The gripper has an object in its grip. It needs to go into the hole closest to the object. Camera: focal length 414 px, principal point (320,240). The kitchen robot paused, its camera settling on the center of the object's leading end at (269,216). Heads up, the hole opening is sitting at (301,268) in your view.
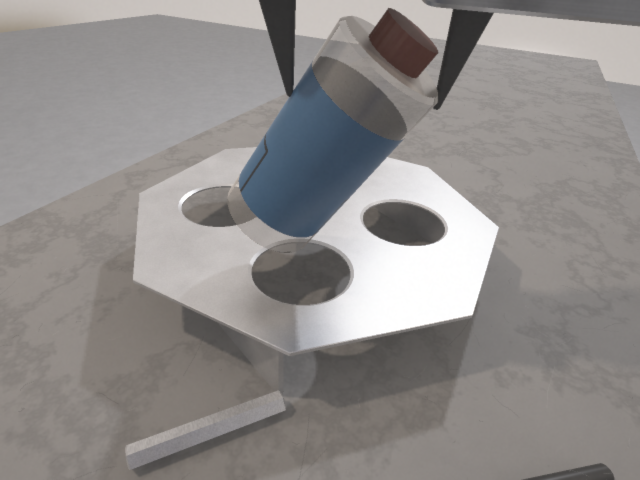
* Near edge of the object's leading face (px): (263,246)
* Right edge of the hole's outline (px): (350,269)
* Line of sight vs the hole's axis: 51 degrees
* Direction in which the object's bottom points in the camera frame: [-0.55, 0.58, 0.60]
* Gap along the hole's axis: 29.3 mm
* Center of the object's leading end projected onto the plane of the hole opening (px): (269,257)
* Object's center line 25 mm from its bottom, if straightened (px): (268,176)
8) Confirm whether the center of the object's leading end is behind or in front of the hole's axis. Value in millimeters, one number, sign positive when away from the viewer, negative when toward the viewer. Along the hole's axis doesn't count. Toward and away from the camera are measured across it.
10.6
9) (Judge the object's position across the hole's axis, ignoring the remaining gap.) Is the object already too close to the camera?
No
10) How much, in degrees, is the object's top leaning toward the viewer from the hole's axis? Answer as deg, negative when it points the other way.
12
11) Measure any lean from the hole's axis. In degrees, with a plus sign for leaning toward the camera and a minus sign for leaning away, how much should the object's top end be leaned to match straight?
-12°
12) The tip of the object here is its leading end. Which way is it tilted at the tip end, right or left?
left
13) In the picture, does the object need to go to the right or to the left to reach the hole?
It needs to go to the right.
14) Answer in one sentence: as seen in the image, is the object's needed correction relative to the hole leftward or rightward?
Its needed correction is rightward.
